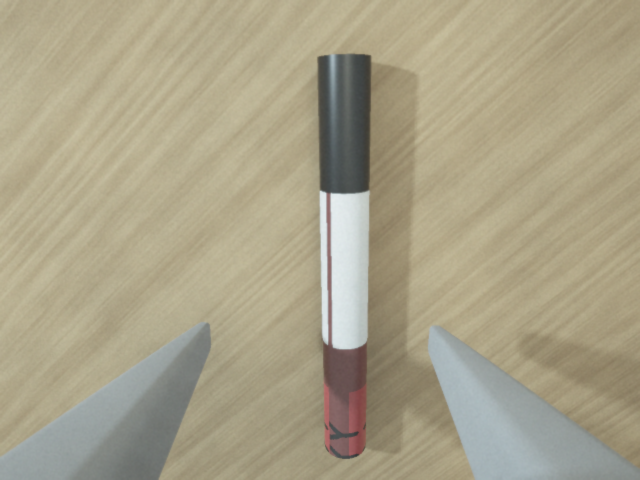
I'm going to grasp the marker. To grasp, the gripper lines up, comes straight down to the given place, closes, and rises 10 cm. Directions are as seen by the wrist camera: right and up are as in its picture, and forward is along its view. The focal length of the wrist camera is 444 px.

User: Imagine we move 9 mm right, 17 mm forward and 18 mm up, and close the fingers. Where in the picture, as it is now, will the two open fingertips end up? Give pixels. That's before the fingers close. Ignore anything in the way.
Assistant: (247, 272) and (441, 275)

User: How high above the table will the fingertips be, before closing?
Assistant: 7 mm

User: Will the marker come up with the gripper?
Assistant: Yes
